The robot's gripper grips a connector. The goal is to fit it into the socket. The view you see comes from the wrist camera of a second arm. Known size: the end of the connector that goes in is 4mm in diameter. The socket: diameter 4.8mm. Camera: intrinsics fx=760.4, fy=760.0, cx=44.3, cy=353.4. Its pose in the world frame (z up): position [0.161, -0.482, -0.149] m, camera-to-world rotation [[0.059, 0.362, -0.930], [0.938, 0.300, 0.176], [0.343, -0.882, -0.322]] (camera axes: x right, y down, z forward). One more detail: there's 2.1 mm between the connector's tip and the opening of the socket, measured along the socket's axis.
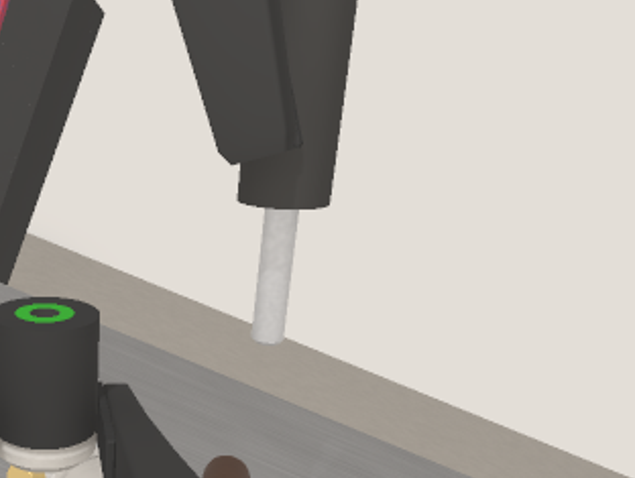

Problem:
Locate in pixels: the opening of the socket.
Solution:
(44, 312)

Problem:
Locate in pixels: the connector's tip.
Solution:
(266, 342)

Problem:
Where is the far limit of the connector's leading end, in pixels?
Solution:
(265, 338)

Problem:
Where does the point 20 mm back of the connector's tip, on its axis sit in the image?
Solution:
(284, 184)

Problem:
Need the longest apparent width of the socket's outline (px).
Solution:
31

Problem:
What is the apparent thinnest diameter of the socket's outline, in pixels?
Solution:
10

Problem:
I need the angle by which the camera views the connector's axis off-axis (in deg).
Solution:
70

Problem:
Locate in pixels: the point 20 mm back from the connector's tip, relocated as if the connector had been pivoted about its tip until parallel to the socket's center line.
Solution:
(284, 184)

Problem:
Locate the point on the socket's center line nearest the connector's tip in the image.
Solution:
(44, 299)

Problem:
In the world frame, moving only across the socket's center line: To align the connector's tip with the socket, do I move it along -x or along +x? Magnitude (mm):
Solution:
20.2 mm -x

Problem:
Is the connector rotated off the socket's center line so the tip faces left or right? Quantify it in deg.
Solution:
0°

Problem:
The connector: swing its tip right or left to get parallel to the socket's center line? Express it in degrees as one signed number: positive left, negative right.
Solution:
0

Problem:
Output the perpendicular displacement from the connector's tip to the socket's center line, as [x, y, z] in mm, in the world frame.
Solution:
[-20.2, -25.7, -9.4]

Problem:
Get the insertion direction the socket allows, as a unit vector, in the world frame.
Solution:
[0.00, 0.34, -0.94]

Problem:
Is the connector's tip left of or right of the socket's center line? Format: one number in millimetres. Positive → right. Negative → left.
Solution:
30.9

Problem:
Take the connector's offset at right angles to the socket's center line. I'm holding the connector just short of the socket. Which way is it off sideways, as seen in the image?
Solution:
Right.

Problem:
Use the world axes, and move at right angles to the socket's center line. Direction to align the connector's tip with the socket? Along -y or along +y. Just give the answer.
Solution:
-y

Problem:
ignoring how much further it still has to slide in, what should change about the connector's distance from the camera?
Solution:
make it farther

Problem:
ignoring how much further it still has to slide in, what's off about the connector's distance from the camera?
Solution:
it's too close

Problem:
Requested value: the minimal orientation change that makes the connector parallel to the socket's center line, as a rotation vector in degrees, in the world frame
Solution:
[0, 0, 0]

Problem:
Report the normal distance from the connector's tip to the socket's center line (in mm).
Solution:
34.0
